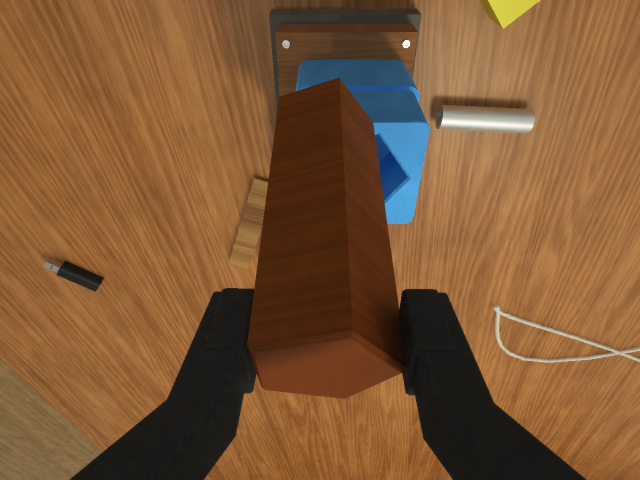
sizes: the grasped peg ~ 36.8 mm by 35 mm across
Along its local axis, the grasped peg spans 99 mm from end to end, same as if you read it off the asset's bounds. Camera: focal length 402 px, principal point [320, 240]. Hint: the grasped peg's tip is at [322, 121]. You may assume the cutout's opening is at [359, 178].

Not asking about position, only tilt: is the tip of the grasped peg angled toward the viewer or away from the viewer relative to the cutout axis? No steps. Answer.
toward

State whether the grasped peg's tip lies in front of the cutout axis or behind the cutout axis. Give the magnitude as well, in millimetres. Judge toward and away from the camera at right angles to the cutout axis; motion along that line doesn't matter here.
in front, 33 mm

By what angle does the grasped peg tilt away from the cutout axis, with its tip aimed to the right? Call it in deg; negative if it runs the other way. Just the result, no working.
1.0

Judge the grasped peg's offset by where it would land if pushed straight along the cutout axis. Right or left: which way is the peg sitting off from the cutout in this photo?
left

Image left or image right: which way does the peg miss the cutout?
Image left

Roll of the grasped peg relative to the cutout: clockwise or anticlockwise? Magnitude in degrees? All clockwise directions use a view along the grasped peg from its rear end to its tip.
anticlockwise, 0.6°

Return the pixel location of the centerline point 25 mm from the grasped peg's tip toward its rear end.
[322, 163]

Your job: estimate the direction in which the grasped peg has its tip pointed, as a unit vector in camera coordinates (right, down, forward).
[0.00, -0.77, 0.64]

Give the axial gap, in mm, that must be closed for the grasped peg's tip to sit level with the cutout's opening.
10 mm

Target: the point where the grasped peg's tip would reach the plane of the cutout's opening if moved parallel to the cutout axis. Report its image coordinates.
[322, 111]

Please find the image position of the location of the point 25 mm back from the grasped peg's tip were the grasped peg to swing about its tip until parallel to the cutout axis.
[322, 153]

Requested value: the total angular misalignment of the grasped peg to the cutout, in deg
8.9°
